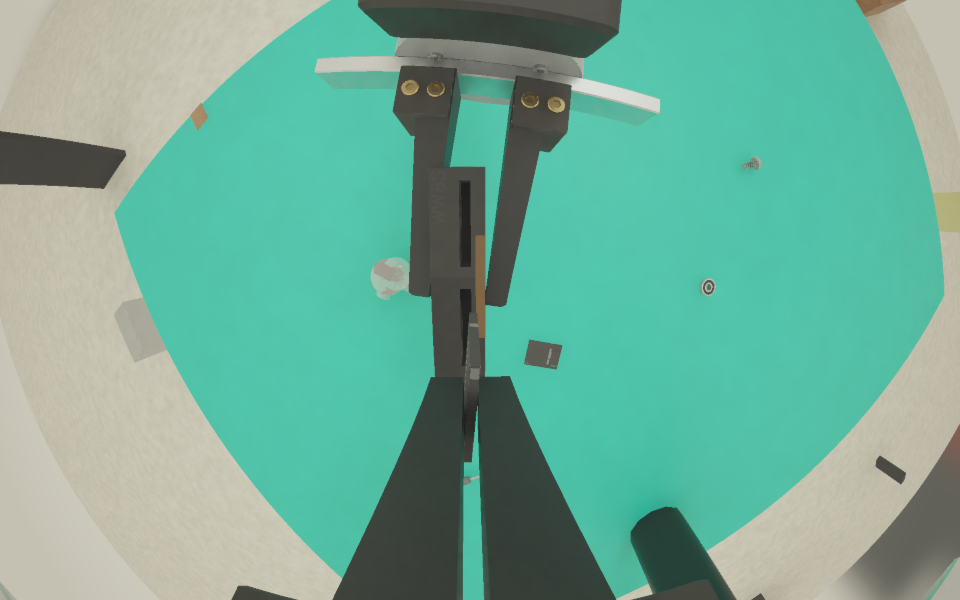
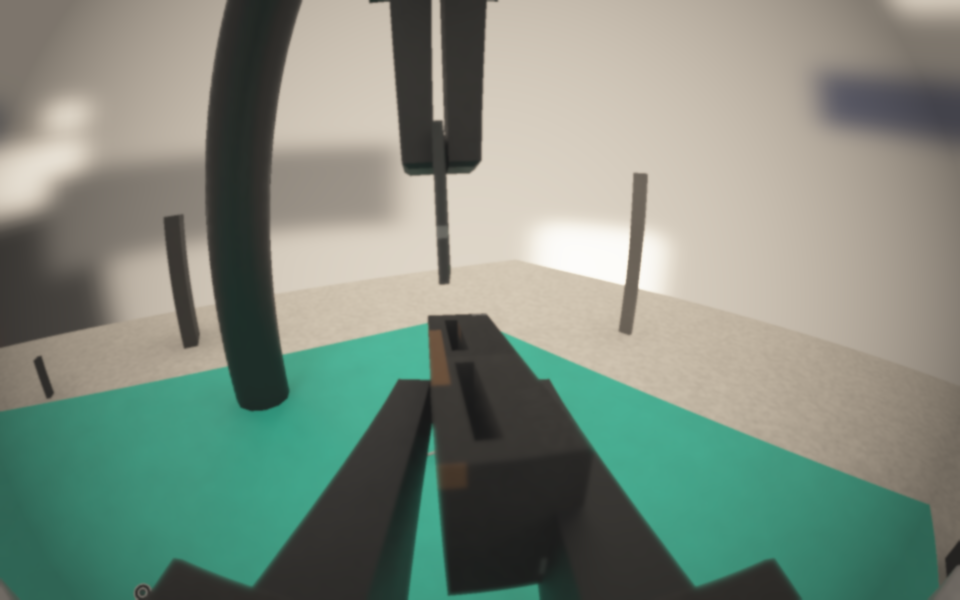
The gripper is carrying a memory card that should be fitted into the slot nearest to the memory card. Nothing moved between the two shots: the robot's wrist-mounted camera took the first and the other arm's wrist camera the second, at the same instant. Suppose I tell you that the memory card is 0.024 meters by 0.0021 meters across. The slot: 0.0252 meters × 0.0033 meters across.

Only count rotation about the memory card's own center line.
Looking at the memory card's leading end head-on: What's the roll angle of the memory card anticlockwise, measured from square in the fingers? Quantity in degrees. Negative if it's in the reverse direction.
5
